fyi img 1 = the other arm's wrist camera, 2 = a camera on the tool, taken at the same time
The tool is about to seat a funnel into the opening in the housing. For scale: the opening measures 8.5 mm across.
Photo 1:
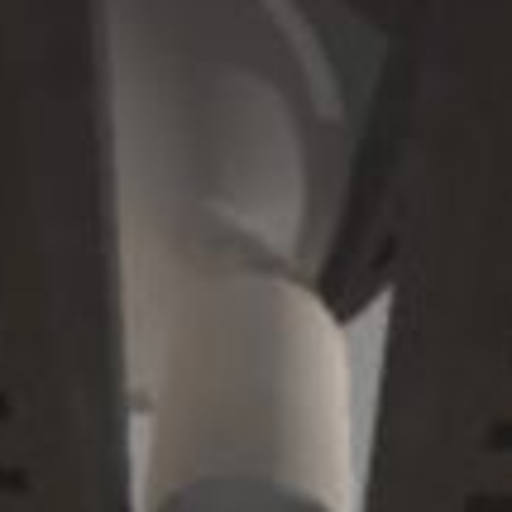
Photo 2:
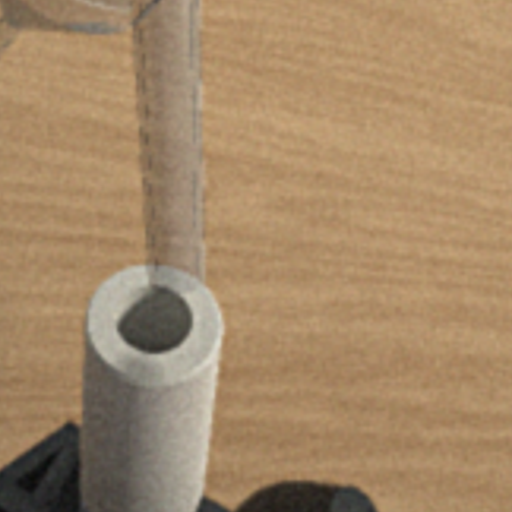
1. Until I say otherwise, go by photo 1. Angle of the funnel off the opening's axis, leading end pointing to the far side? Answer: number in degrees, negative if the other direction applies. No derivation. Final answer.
-16
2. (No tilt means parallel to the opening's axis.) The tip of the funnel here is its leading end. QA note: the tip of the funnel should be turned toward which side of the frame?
Left
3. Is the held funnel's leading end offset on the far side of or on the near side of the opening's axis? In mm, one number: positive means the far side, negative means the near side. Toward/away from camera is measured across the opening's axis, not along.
-1
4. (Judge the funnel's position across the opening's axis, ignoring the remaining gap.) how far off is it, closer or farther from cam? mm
closer, 1 mm
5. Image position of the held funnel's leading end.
(287, 306)
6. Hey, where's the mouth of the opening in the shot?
(253, 368)
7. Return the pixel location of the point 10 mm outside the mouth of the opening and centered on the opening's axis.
(255, 305)
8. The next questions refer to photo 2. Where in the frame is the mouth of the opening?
(153, 317)
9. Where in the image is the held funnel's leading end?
(176, 279)
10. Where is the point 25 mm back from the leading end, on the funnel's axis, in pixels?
(166, 34)
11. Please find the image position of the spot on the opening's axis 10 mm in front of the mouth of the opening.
(159, 247)
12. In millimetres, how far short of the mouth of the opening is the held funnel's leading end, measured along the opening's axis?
8 mm
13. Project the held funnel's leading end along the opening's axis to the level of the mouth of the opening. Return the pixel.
(171, 336)
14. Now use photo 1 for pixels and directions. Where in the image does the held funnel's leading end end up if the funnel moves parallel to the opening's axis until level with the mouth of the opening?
(286, 356)
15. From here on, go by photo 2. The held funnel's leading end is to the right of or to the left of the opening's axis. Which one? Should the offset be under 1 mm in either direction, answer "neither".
Right
